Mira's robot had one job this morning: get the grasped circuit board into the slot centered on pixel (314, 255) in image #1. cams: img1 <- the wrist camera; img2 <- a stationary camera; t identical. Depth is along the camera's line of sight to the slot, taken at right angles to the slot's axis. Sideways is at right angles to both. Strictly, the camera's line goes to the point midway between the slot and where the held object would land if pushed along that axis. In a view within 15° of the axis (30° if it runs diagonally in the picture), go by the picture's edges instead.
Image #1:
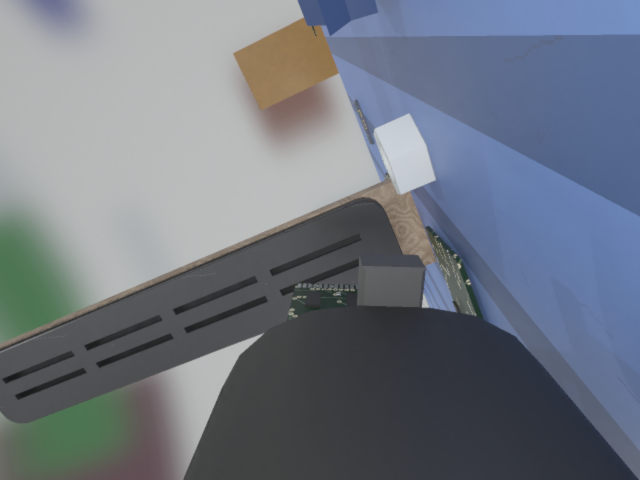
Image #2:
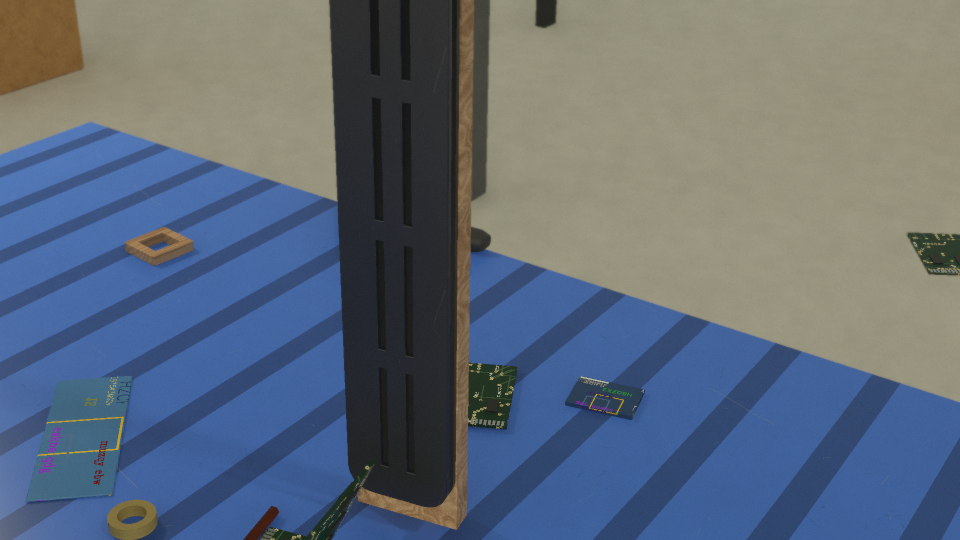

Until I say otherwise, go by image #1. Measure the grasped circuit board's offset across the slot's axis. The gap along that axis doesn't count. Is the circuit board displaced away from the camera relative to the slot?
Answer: Yes
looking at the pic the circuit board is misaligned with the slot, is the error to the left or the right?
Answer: to the right
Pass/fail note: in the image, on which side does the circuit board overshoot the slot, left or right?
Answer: Right
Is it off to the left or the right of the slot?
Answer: right
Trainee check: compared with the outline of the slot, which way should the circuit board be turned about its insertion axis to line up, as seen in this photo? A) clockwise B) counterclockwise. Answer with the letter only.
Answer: B
